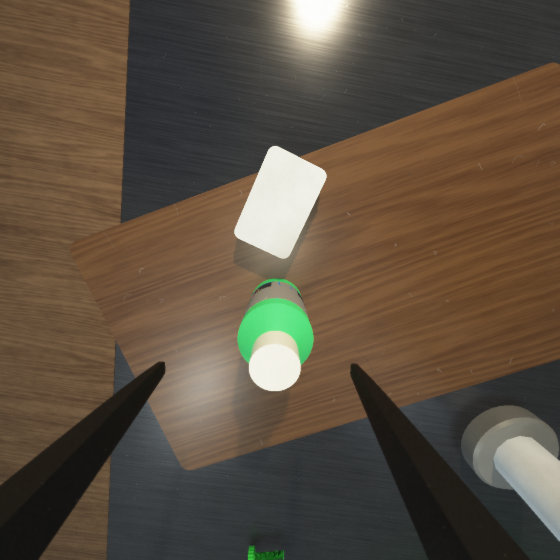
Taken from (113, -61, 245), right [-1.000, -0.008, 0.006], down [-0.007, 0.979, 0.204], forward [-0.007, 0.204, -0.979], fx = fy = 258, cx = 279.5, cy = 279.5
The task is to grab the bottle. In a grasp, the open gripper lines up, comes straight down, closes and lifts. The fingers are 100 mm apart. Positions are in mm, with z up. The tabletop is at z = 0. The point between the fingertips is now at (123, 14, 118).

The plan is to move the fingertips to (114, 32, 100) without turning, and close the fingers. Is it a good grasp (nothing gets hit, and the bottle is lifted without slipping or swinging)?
No.
